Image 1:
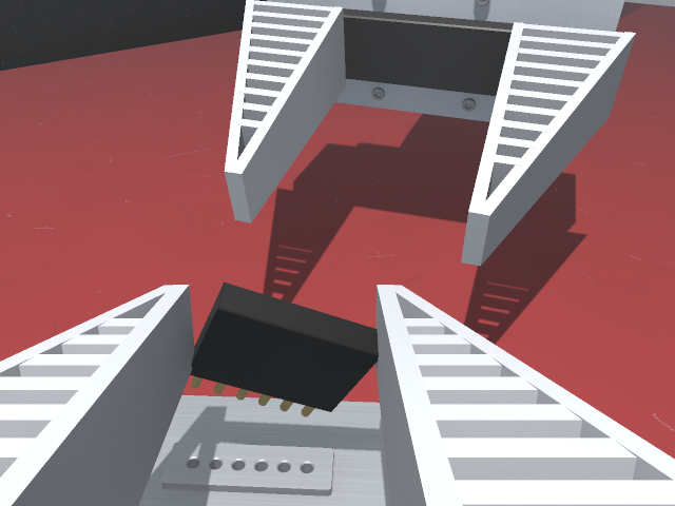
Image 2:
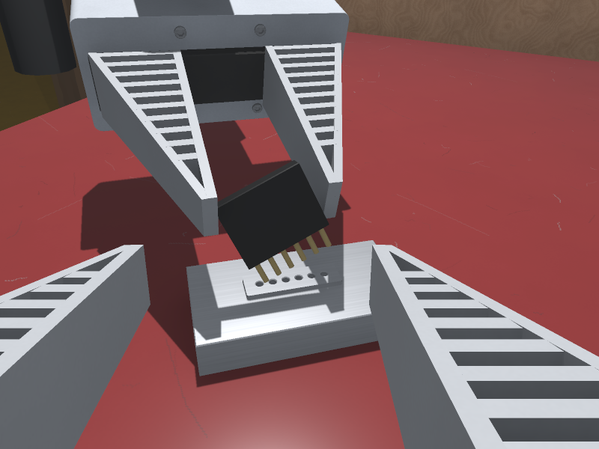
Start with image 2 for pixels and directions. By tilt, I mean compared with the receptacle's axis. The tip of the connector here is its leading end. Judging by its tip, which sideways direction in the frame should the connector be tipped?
Left
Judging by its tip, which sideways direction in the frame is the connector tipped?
Right
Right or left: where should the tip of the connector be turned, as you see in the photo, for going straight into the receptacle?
left
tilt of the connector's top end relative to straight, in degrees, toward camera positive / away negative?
-9°
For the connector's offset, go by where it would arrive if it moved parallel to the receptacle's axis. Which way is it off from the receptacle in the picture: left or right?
Right
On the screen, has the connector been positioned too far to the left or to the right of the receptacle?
It has been positioned too far to the right.
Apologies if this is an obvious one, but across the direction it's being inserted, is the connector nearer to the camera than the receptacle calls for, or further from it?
nearer
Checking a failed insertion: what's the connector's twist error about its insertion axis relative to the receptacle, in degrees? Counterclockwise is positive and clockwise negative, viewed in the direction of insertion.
3°
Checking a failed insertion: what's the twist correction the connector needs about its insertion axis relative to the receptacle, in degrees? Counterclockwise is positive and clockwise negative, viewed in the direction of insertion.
-3°
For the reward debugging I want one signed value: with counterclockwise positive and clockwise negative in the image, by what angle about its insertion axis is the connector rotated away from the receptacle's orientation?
3°
